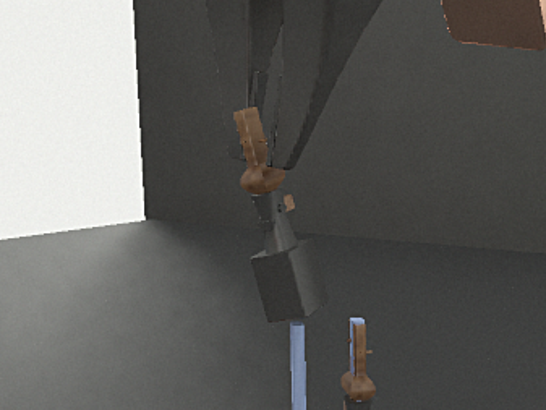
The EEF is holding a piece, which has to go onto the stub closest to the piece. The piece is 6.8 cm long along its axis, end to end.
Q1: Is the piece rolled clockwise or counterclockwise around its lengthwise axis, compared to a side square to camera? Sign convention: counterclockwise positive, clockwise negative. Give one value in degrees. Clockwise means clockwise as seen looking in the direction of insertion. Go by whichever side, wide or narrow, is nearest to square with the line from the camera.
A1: -31.2
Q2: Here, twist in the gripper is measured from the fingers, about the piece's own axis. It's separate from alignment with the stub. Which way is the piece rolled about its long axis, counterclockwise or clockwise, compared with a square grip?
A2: counterclockwise
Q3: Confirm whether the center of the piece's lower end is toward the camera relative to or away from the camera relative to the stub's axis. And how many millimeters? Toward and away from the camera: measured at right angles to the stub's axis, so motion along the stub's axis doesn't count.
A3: Can't tell exactly from this view: probably between 3.0 mm toward and 8.0 mm away. A closer look or another angle would help.
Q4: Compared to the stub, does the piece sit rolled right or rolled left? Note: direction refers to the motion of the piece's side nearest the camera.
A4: left
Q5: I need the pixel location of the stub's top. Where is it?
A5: (297, 323)
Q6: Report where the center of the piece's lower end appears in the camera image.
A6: (298, 311)
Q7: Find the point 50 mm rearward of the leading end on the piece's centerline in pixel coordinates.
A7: (259, 165)
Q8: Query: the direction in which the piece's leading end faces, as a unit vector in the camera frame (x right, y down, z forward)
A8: [0.23, 0.94, 0.24]
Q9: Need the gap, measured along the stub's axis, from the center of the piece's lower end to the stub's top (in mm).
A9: 3.6 mm
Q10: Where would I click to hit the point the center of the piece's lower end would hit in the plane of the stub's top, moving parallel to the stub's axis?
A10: (299, 322)
